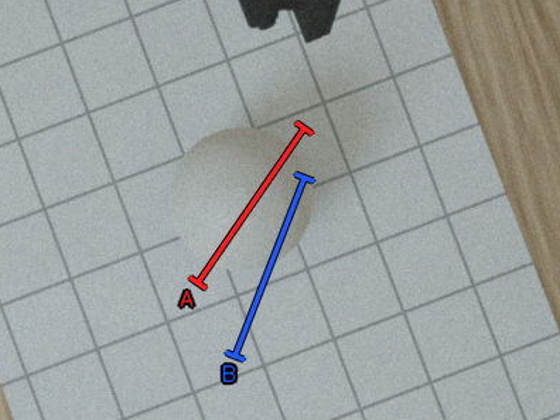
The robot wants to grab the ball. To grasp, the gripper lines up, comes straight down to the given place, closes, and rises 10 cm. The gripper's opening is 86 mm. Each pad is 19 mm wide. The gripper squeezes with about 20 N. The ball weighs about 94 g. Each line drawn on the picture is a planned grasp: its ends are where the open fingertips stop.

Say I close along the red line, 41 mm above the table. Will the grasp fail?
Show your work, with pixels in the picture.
Open fingertips: (197, 283) and (304, 128)
Way in: clear.
The fingers overlap it by 26 mm from their tips.
Width at the pads: 64 mm
Once gripped, the pads press on it about 10° from head-on.
Weight: about 94 g
Center of mass: (241, 199), 6 mm horizontally from the middle of where it's gripped
The pads can hold that.
Answer: No.
